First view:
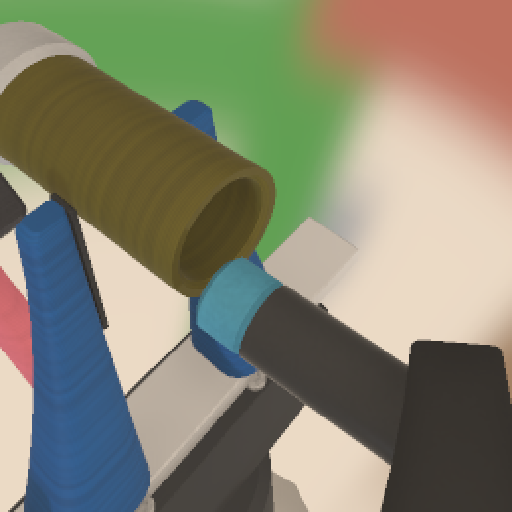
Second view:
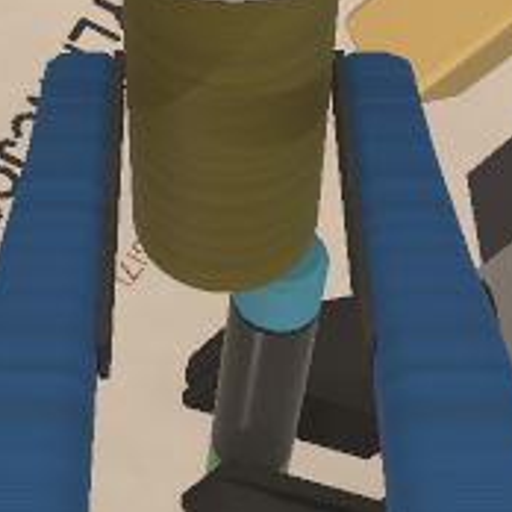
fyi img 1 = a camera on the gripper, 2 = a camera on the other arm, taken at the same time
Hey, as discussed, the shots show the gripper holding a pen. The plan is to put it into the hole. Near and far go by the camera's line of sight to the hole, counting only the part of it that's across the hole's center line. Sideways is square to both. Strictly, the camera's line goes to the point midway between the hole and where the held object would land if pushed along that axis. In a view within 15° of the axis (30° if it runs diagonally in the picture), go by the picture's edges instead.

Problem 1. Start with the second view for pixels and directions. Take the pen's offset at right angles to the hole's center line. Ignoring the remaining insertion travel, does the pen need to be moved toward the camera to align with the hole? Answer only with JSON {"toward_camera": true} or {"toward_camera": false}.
{"toward_camera": false}

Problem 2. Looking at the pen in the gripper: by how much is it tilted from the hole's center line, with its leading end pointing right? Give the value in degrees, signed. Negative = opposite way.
4

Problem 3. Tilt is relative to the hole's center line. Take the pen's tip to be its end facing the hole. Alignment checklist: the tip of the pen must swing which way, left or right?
left

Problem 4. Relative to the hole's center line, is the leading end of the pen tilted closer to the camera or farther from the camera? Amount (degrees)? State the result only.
7° farther

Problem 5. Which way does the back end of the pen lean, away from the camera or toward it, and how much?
Toward the camera, 7 degrees.

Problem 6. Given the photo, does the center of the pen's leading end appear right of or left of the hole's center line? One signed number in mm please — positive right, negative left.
6.8
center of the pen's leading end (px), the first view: [217, 288]
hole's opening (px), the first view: [227, 231]
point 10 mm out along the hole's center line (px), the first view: [276, 265]
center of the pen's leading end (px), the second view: [283, 250]
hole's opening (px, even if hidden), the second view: [225, 210]
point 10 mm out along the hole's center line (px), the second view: [224, 260]
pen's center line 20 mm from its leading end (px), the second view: [265, 358]
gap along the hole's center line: 4.7 mm
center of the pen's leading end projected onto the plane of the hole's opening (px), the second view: [285, 226]
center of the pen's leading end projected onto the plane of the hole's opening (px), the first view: [195, 271]

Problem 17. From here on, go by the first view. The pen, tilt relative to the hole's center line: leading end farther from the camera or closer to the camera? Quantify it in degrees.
8° closer

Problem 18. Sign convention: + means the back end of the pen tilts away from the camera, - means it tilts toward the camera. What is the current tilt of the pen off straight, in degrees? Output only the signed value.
+8
